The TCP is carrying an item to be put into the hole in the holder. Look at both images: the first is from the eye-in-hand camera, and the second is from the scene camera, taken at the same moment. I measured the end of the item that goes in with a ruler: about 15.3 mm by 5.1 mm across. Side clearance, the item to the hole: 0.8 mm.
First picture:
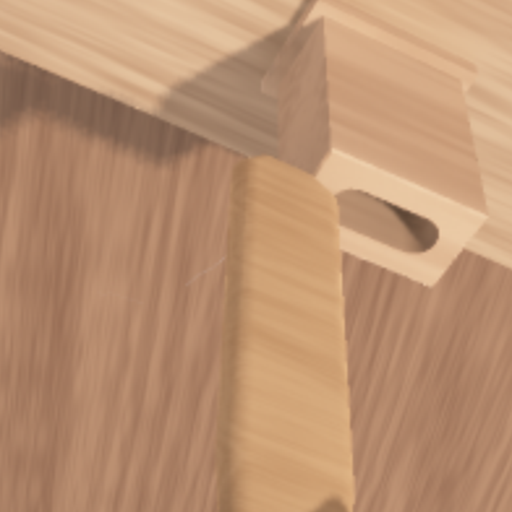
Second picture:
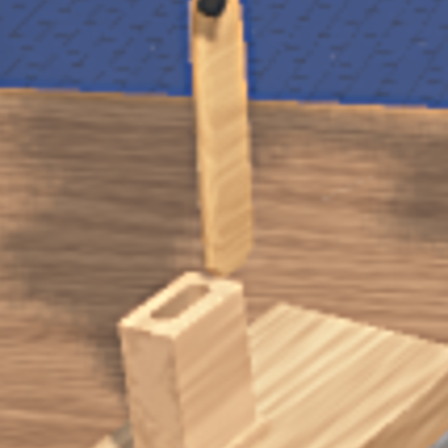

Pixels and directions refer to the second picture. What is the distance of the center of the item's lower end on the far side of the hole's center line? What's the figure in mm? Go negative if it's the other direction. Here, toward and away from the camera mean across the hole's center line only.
11

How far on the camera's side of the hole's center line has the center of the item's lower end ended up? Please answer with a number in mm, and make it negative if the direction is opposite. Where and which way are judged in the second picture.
-11

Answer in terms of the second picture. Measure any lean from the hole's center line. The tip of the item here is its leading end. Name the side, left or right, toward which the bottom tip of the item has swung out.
left
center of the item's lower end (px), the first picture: (284, 173)
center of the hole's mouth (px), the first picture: (383, 222)
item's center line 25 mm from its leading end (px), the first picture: (284, 287)
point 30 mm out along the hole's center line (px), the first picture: (399, 373)
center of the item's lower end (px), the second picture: (229, 268)
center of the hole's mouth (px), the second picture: (181, 302)
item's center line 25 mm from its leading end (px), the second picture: (224, 170)
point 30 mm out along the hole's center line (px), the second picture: (166, 182)
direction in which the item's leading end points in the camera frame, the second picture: [-0.02, 0.94, 0.35]
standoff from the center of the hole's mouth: 0 mm
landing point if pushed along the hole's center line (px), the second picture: (229, 270)
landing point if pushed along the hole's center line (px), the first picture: (284, 172)

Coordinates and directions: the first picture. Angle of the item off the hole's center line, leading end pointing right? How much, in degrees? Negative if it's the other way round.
0.1
